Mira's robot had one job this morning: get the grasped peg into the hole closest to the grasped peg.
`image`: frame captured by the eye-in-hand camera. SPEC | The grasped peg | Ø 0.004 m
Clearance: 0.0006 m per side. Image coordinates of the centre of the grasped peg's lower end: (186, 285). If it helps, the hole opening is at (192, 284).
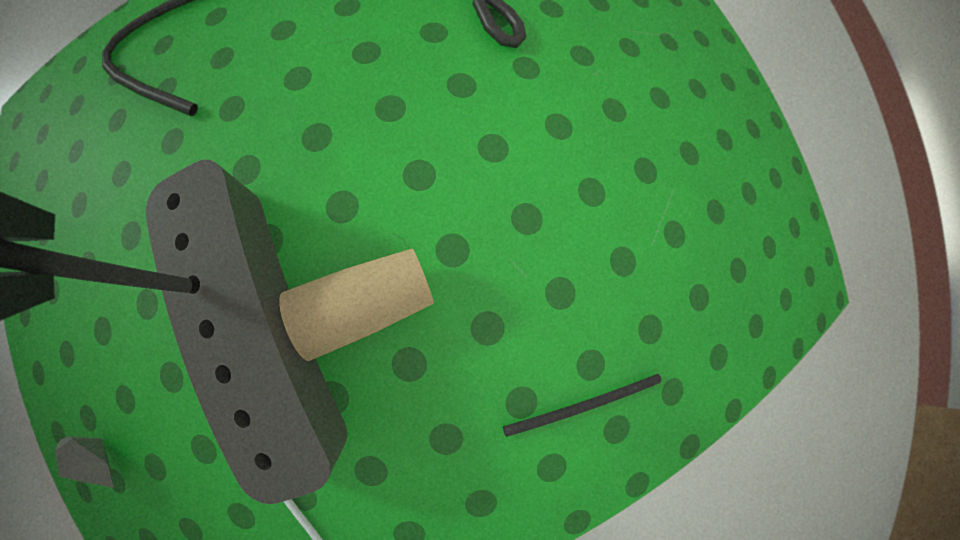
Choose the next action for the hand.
It's lined up and straight, so guide it straight in.
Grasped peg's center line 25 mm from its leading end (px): (130, 276)
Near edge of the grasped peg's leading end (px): (192, 286)
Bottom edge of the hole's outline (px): (191, 294)
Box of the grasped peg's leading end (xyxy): [180, 277, 192, 292]
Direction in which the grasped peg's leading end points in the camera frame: [-0.17, 0.11, 0.98]
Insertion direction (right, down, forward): [-0.17, 0.11, 0.98]
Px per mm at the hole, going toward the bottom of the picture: 3.7
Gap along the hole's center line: 3 mm
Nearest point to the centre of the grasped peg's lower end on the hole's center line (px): (187, 283)
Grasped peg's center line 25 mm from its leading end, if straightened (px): (130, 276)
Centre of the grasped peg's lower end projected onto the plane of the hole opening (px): (191, 286)
